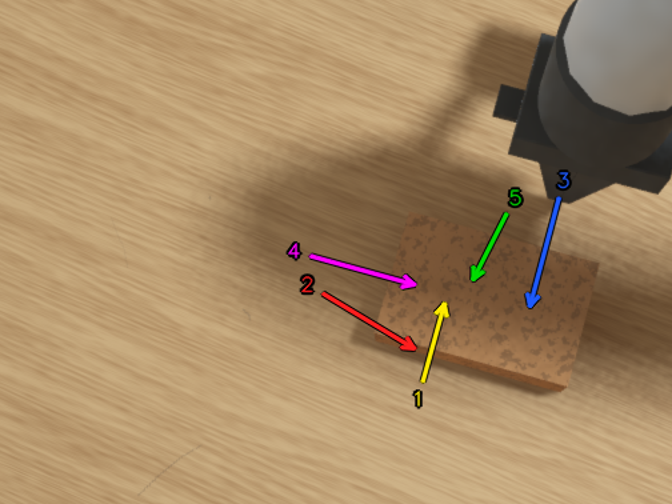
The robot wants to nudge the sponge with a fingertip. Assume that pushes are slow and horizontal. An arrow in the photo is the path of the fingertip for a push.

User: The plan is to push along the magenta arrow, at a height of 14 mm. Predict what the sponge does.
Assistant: It slides along with almost no turn.
